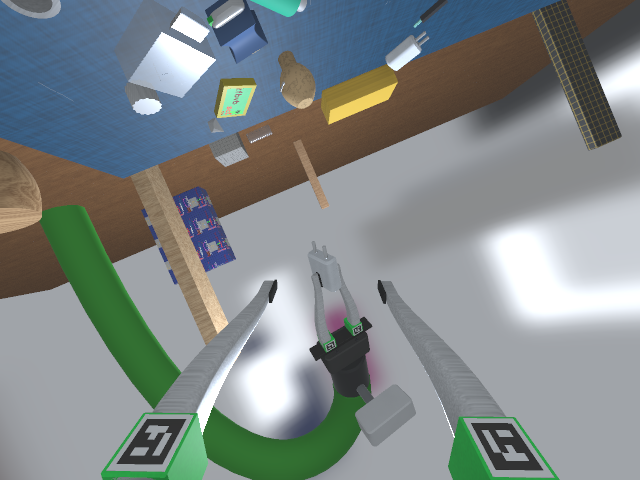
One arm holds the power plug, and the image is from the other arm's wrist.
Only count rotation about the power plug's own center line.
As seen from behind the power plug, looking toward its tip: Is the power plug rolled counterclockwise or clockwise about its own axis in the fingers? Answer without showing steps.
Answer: Clockwise

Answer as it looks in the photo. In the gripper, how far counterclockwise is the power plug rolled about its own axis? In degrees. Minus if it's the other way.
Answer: 14

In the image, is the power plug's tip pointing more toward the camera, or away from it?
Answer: Toward
